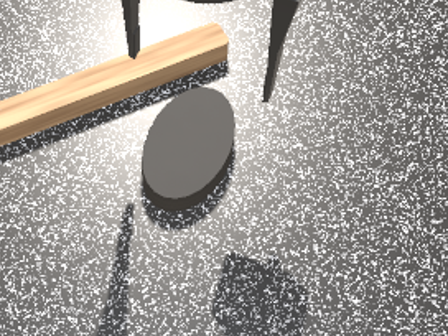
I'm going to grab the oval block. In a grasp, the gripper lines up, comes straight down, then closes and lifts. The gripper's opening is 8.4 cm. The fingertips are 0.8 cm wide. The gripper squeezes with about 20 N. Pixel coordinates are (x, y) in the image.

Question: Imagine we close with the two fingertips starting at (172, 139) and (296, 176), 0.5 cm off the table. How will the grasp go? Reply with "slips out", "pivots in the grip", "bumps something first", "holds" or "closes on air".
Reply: bumps something first
